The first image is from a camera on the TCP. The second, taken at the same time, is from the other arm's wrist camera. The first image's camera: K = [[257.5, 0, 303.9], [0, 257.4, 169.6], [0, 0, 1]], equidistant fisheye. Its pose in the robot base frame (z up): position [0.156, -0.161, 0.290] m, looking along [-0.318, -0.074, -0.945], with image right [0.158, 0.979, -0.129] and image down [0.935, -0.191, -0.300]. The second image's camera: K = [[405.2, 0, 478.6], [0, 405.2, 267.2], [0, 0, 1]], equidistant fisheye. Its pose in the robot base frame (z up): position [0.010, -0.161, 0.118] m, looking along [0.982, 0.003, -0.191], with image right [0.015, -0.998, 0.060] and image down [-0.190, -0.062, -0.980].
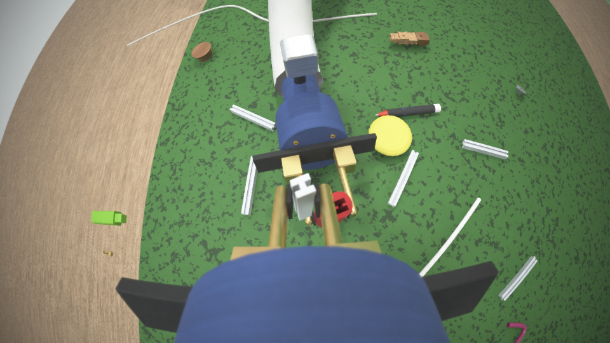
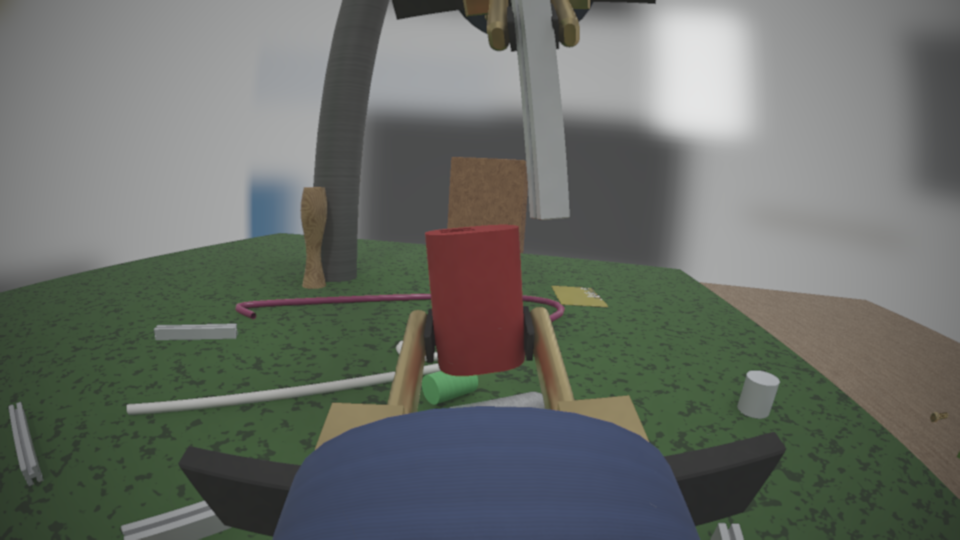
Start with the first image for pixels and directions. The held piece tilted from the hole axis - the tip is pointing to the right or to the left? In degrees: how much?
0°
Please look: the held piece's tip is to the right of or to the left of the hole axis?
left
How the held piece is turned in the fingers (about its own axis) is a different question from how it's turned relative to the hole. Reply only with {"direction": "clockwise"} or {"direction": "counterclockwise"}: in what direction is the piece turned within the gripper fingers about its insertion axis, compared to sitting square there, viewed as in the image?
{"direction": "counterclockwise"}
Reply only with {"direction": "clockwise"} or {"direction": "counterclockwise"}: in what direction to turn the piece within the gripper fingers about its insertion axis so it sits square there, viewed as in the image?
{"direction": "clockwise"}
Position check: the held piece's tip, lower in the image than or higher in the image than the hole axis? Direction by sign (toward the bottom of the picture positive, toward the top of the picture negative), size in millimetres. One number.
5
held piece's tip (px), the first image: (303,212)
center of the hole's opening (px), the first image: (340,206)
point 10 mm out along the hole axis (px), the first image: (342,203)
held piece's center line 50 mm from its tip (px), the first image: (302,196)
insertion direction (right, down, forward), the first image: [0.00, 0.32, 0.95]
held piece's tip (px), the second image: (549,218)
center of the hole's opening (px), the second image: (456,230)
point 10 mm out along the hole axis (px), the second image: (454,195)
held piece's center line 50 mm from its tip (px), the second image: (536,52)
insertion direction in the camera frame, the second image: [0.07, 0.98, 0.19]
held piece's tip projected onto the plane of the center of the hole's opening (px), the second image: (549,224)
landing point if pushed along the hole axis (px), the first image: (303,213)
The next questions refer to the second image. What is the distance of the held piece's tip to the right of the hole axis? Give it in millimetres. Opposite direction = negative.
27
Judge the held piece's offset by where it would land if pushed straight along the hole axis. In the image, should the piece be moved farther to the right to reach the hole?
No
